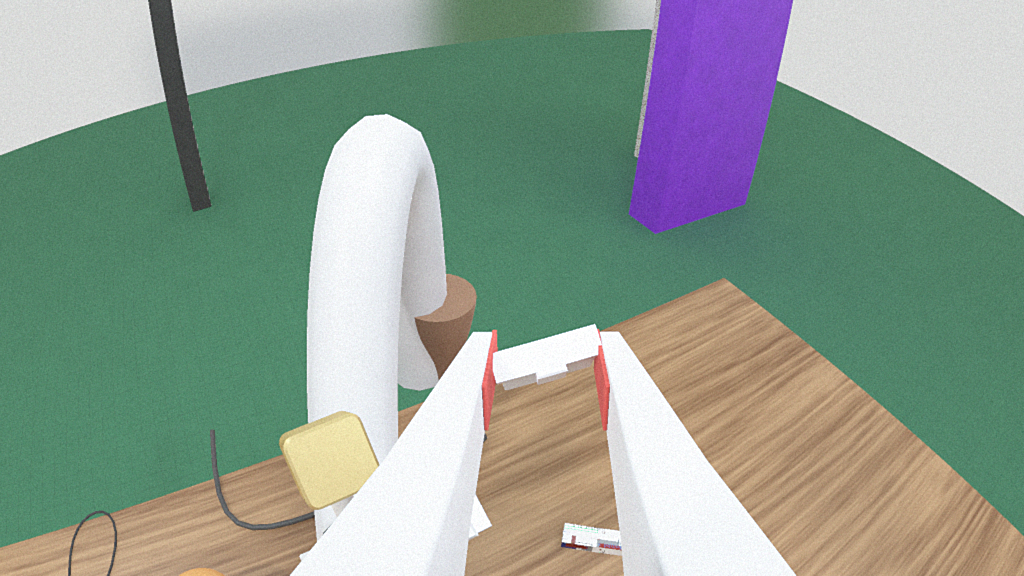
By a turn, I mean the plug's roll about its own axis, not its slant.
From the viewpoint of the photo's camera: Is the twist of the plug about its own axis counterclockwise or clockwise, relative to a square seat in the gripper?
counterclockwise
